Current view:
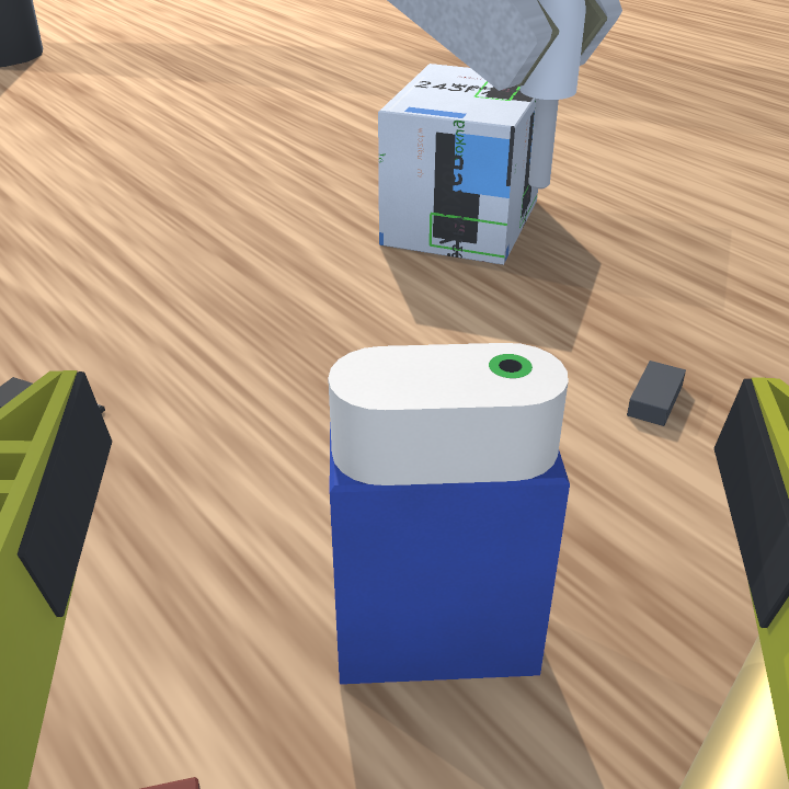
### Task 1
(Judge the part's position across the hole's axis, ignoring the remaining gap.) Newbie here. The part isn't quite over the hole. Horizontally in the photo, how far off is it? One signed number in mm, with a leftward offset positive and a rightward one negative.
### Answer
-2.1 mm
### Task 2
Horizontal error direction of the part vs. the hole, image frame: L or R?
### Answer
R
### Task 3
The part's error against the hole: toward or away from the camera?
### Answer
Away
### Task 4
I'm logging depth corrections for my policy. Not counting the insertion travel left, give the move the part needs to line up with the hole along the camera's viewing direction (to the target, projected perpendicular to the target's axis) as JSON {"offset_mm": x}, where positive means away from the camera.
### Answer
{"offset_mm": -8.7}
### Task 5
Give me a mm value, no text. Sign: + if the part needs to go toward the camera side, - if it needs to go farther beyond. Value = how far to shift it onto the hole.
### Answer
8.7
